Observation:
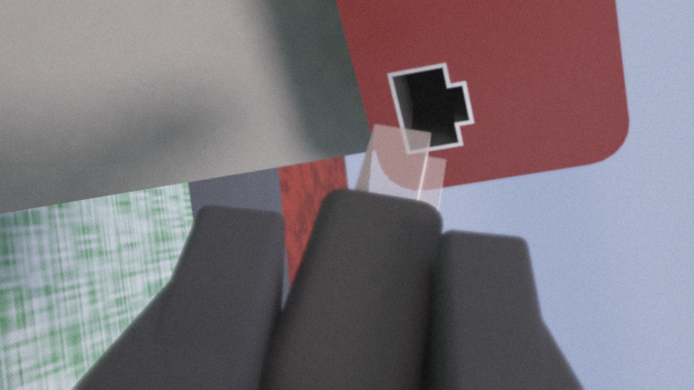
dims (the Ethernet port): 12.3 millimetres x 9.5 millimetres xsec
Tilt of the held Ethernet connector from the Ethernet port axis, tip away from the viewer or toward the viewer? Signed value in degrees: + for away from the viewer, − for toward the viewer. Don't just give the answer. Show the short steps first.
If it were straight, the held Ethernet connector would be seen about 31° from end-on
It's seen about 35° from end-on
Its back end leans 35 - 31 = 4° away from the viewer, so its tip points toward the viewer
So: -4
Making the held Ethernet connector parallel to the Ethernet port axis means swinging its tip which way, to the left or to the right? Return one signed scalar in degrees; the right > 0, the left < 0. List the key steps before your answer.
Tip at [398, 168]
30 mm back along its center line: [353, 348]
If it were straight, that would be at [383, 336]
The difference has a component of 29.7 px to the left
At about 10.99 px/mm, that's 29.7 / 10.99 = 2.7 mm
Its back end leans asin(2.7 / 30) = 5° that way, so its tip points to the right
So: -5
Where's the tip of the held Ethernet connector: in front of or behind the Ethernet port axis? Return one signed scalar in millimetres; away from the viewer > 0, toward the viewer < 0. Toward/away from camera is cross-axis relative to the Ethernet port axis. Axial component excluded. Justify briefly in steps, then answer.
Tip at [398, 168], Ethernet port at [425, 109]
Gap along the axis ≈ 22.7 mm
Pushed straight in, it lands at [405, 87]
Its miss has a component of 21.0 px toward the viewer
Scale that way ≈ 6.27 px/mm
Offset = 21.0 / 6.27 = 3.3 mm
So: -3.3
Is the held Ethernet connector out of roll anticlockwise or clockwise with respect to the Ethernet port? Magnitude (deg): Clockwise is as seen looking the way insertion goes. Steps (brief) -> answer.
Across its tip, its midline runs from [362, 162] to [434, 173]
Matched to the Ethernet port, that would run from [363, 171] to [434, 164]
So it's rolled about 18° clockwise
So: Clockwise, 18°
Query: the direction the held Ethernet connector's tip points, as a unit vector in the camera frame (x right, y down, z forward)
[0.17, -0.51, 0.84]
